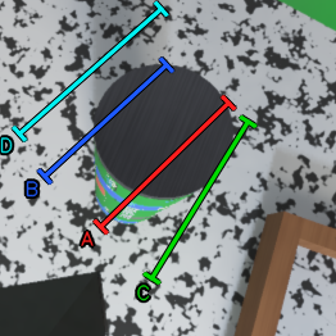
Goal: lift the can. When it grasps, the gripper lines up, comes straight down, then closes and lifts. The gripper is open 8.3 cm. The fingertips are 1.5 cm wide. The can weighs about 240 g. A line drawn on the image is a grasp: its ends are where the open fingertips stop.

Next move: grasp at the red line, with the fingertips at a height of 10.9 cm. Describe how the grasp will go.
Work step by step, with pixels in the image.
Open fingertips: (100, 226) and (228, 102)
Way in: clear.
The fingers overlap it by 2.5 cm from their tips.
Width at the pads: 5.2 cm
Once gripped, the pads press on it about 5° from head-on.
Weight: about 240 g
Center of mass: (140, 170), 0.9 cm horizontally from the middle of where it's gripped
The pads can hold that.
Answer: It's held firmly, and lifts cleanly.
